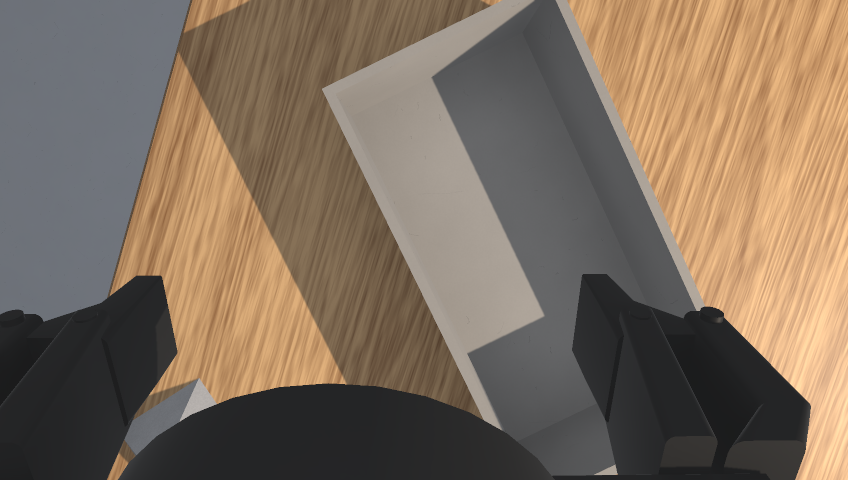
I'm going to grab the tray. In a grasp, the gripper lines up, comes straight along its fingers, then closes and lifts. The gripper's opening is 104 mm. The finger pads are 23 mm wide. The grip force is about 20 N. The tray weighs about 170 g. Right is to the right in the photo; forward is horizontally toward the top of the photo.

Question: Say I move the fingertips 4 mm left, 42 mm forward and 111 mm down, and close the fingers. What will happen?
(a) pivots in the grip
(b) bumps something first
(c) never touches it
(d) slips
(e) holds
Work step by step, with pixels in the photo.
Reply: Open fingertips: [265, 174] and [497, 174]
Their height above the table: 28 mm
Way in: clear.
The fingers overlap it by 37 mm from their tips.
Width at the pads: 21 mm
Once gripped, the pads press on it head-on.
Weight: about 170 g
Center of mass: [524, 246]
The pads can hold that.
Answer: e
